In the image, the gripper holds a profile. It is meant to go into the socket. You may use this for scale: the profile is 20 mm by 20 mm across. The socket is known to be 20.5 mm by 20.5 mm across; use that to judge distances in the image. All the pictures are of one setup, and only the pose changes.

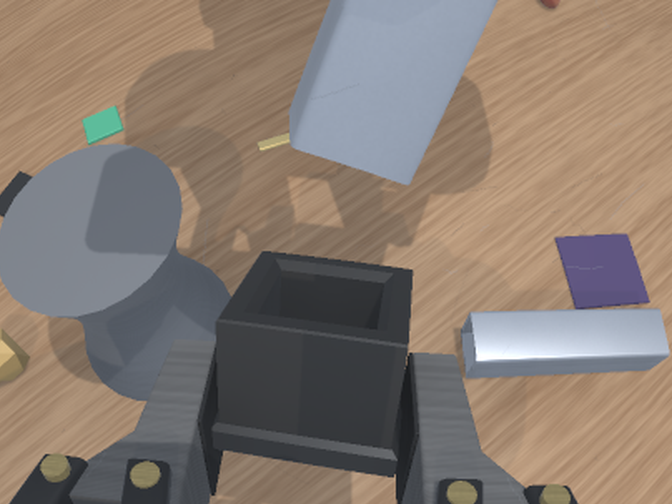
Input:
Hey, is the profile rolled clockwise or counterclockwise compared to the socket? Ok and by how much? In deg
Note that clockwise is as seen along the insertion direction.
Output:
Counterclockwise, 14 degrees
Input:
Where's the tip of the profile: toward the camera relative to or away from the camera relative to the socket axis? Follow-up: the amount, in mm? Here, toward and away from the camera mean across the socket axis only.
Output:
Away, 3.0 mm
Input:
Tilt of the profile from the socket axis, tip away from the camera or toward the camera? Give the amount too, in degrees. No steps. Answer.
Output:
Away, 7 degrees
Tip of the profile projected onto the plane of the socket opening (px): (335, 284)

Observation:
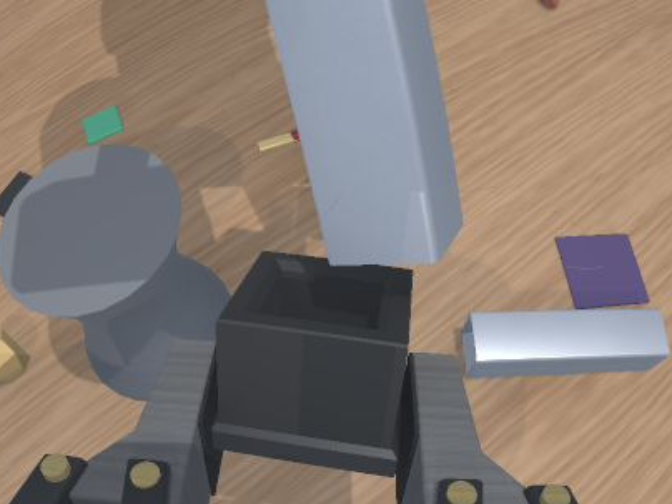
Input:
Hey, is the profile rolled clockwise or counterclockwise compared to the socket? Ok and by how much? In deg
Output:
Clockwise, 16 degrees
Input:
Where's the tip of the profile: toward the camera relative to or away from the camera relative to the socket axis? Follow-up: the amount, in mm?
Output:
Away, 4.1 mm
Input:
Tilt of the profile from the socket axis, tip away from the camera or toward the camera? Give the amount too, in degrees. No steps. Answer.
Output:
Toward, 1 degree
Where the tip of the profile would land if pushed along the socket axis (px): (392, 288)

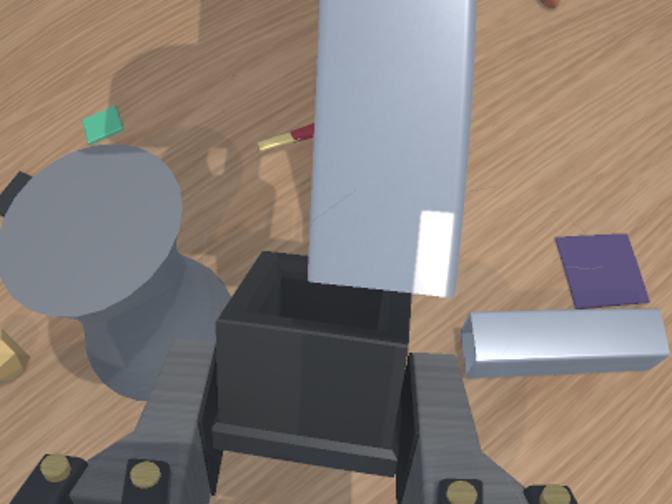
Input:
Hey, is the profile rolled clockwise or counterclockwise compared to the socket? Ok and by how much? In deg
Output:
Clockwise, 5 degrees
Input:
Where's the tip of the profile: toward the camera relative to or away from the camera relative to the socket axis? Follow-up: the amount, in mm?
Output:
Toward, 16.4 mm
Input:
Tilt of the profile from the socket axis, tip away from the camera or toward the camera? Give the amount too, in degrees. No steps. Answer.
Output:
Toward, 12 degrees
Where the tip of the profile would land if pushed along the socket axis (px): (379, 341)

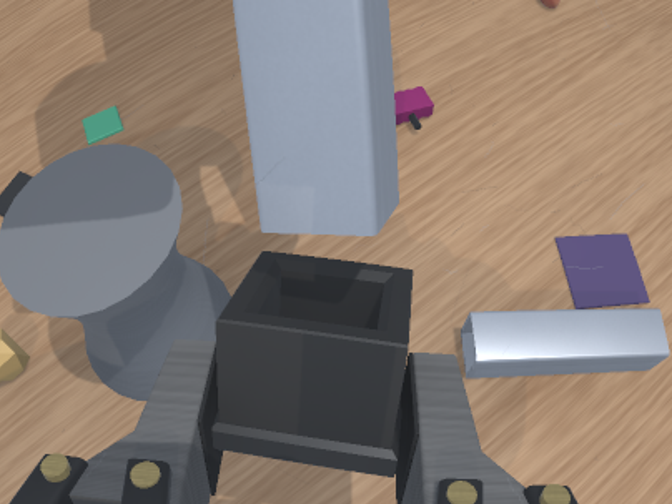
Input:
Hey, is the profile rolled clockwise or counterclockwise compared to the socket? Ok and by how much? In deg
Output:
Clockwise, 9 degrees
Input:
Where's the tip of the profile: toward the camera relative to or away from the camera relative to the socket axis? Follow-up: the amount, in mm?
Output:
Away, 2.7 mm
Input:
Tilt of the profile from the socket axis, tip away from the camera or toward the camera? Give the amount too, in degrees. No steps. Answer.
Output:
Toward, 1 degree
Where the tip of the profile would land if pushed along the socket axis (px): (327, 284)

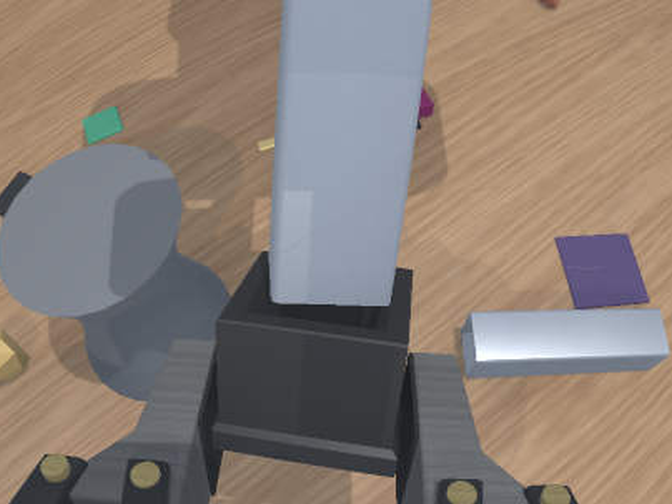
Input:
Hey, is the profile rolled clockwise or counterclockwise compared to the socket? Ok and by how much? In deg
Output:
Counterclockwise, 15 degrees
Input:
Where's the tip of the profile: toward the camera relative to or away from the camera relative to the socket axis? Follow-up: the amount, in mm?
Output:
0.0 mm
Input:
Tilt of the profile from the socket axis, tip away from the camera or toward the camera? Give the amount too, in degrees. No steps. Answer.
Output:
Away, 2 degrees
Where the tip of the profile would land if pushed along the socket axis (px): (324, 290)

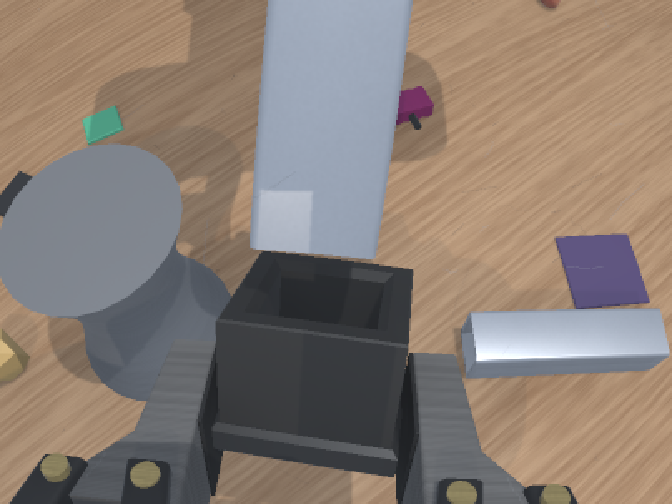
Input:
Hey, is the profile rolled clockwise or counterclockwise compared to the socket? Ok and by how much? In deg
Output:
Counterclockwise, 11 degrees
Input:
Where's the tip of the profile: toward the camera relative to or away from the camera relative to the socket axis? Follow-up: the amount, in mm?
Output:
Toward, 1.2 mm
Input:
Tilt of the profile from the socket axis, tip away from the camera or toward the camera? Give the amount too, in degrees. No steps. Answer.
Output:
Toward, 1 degree
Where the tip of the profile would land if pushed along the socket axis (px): (308, 292)

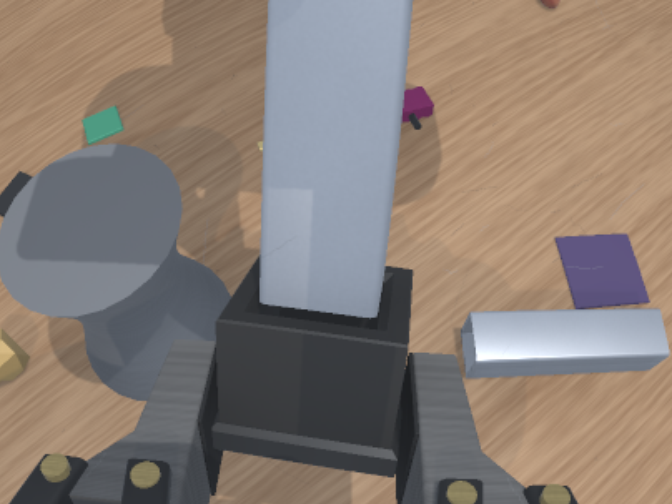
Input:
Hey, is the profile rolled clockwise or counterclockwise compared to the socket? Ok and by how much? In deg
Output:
0 degrees
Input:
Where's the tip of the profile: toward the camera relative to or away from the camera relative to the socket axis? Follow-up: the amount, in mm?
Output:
0.0 mm
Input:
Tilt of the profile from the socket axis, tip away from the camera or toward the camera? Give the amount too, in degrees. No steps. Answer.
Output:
0 degrees
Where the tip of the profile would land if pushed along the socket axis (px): (325, 290)

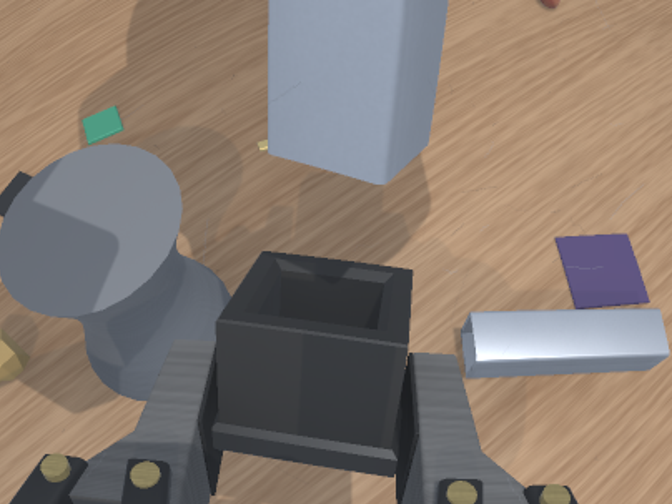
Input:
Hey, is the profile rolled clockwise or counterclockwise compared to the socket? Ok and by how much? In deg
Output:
Clockwise, 19 degrees
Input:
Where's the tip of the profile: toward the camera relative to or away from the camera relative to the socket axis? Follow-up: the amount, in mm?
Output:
Toward, 1.6 mm
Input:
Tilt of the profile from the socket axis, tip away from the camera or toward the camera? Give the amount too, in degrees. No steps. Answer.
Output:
Away, 12 degrees
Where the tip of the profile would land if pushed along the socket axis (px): (338, 295)
